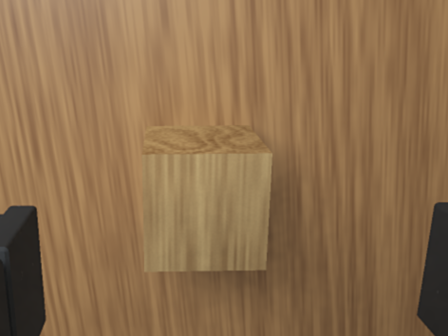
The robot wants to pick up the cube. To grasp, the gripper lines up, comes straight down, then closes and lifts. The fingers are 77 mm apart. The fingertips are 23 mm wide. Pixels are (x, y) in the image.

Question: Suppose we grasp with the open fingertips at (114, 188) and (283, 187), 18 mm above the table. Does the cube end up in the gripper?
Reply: Yes
